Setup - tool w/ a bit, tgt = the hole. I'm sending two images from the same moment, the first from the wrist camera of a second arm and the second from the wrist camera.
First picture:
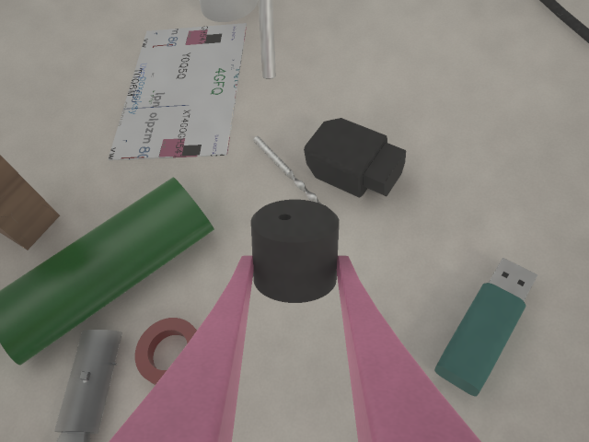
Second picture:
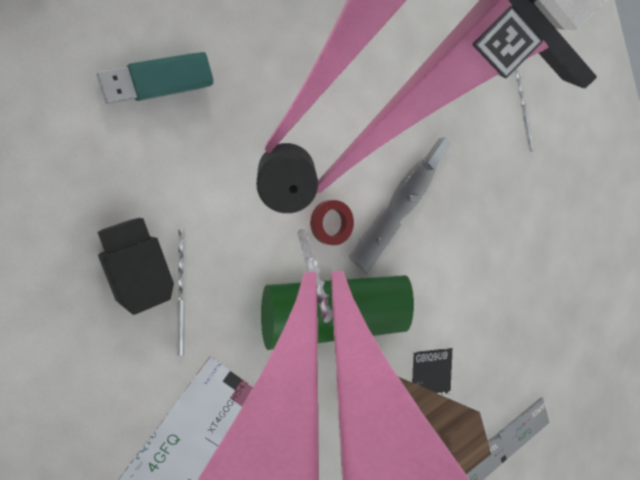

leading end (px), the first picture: [269, 77]

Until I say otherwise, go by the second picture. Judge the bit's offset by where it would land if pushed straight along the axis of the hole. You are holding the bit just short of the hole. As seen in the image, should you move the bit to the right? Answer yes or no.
No

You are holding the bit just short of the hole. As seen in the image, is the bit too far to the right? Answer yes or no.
Yes
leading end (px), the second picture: [302, 233]

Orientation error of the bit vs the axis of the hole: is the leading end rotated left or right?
left

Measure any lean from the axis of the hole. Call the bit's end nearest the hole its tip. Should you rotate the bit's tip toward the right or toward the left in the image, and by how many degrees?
Toward the right, 4°
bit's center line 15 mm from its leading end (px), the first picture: [265, 8]
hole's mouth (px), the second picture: [293, 189]
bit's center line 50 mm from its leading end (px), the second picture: [325, 306]

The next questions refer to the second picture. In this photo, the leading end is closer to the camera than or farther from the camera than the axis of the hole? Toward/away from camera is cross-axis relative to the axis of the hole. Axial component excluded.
farther
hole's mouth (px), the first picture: [284, 217]
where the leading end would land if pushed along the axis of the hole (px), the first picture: [272, 214]
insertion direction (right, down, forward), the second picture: [-0.08, -0.39, 0.92]
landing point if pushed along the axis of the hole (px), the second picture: [297, 197]
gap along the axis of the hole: 35.7 mm
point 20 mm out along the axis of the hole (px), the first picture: [284, 144]

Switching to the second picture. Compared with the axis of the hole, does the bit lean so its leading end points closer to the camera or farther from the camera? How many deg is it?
farther, 2°
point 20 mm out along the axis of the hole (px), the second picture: [295, 207]

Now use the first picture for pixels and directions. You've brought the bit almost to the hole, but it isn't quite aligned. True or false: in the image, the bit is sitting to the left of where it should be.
True

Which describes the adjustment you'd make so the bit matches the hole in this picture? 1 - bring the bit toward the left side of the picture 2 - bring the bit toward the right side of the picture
2

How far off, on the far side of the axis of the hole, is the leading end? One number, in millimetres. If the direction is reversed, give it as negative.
1.5

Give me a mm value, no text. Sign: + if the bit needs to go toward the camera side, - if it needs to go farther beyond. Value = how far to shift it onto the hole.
1.5
